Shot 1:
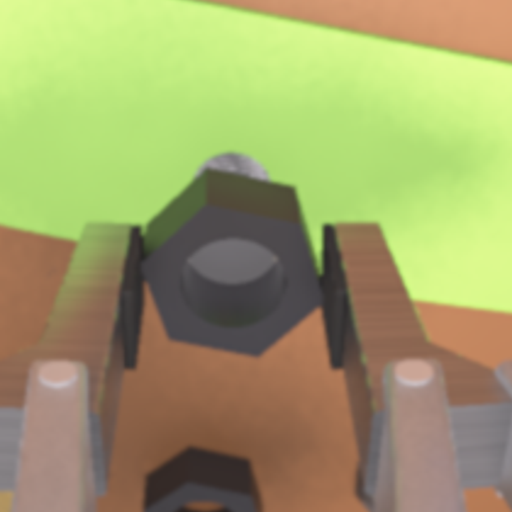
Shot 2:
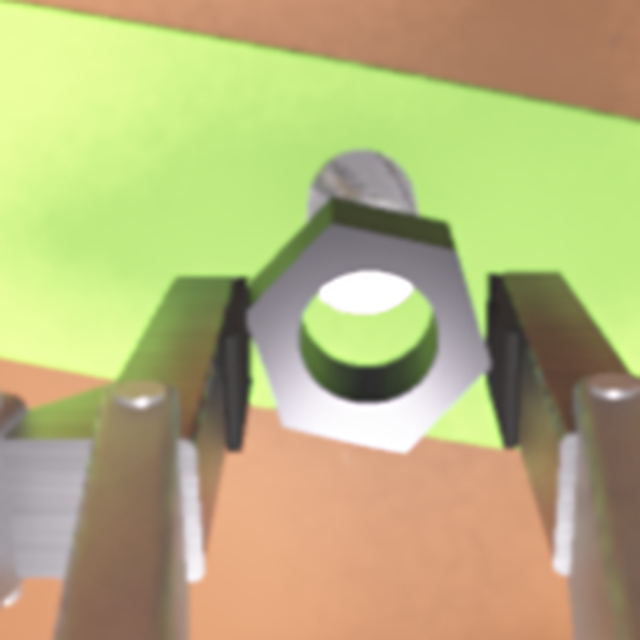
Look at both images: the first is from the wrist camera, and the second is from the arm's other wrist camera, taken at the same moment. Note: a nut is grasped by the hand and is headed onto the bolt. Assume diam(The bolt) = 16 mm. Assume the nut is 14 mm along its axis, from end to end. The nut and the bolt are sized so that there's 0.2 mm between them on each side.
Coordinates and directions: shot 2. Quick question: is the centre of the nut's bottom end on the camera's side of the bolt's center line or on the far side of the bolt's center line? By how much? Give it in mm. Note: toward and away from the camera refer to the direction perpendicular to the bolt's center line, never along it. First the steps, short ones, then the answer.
Shot 2: leading end at x=366, y=303, bolt at x=365, y=256
Shot 1: leading end at x=232, y=242, bolt at x=232, y=261
Let g be the gap along the axis, d the offset away from shot 2's camera, and s the offset to the right in shot 2
s ≈ -0.2 mm
In shot 2 it looks 5.9 mm out along the axis: 0.29 g + 0.96 d = 5.9
In shot 1 it looks -3.3 mm out along the axis: 0.51 g - 0.86 d + 0.02 s = -3.3
Solving: g = 2.6 mm, d = 5.4 mm
=> 5.4 mm to the far side
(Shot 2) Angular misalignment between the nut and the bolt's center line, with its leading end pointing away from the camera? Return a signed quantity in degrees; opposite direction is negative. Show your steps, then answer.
If it were straight, the nut would be seen about 19° from end-on
It's seen about 19° from end-on
Its back end leans 19 - 19 = 0°
=> 0
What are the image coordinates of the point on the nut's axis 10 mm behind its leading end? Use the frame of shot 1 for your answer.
x=232, y=272
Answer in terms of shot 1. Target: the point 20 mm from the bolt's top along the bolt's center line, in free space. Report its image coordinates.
x=233, y=326
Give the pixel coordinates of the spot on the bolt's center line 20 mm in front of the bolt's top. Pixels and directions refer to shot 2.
x=368, y=307
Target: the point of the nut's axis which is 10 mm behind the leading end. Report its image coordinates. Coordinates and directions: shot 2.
x=368, y=330
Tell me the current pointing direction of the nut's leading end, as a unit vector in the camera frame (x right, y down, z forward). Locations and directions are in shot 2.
[0.00, -0.28, 0.96]
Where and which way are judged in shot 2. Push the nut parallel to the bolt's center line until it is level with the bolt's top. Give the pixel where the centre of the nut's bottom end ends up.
x=366, y=297
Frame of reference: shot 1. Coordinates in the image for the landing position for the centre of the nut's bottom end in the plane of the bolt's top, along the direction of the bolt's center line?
x=232, y=234
